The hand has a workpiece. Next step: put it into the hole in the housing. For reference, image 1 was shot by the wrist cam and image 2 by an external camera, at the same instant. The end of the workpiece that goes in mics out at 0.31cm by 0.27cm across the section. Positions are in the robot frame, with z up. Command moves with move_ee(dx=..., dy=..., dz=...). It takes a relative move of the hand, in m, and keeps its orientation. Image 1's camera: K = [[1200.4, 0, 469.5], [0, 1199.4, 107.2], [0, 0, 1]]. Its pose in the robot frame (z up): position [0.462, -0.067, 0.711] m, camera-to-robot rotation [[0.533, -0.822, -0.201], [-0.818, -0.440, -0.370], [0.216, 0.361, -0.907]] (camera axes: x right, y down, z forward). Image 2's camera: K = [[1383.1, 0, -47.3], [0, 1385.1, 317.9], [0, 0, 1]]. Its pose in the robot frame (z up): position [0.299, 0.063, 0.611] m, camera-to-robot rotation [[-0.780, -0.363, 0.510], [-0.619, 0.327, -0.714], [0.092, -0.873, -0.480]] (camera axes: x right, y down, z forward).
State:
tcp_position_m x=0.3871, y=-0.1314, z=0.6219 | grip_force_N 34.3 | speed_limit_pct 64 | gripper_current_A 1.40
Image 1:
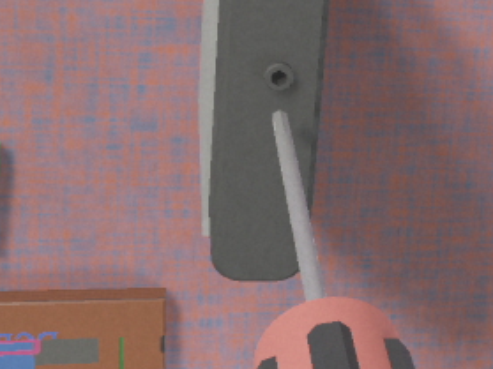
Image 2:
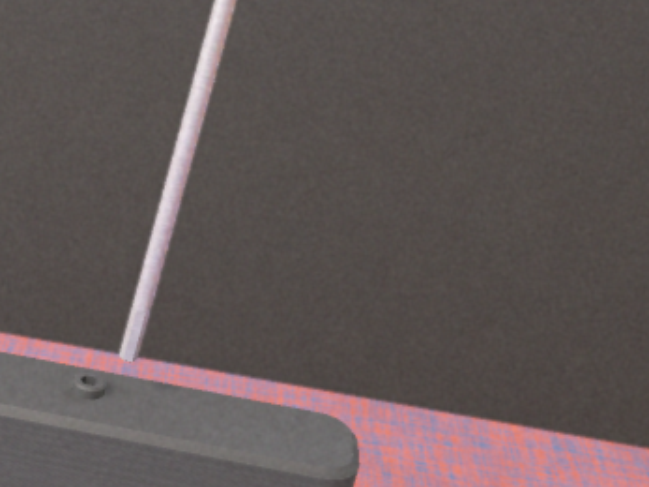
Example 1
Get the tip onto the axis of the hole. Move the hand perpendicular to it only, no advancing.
move_ee(dx=0.0052, dy=0.0026, dz=0.0000)
